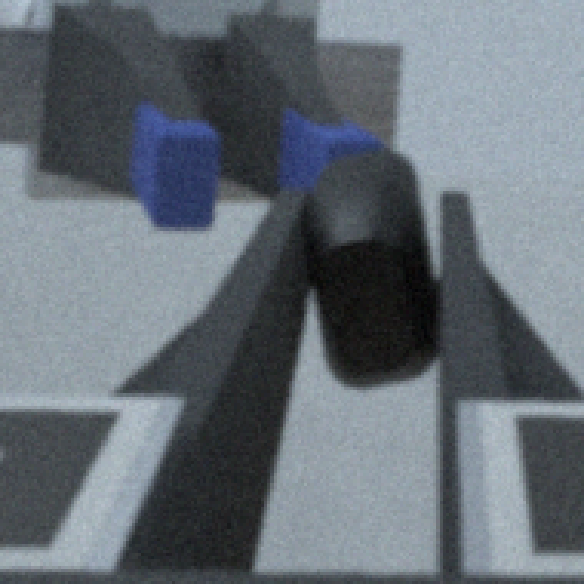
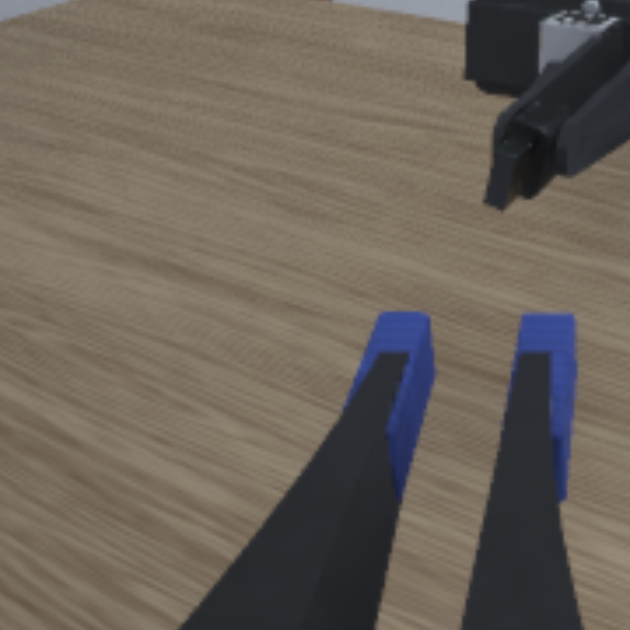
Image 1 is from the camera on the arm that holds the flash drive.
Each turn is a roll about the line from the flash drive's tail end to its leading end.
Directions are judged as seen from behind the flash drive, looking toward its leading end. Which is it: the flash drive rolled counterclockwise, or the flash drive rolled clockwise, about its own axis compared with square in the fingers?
Counterclockwise
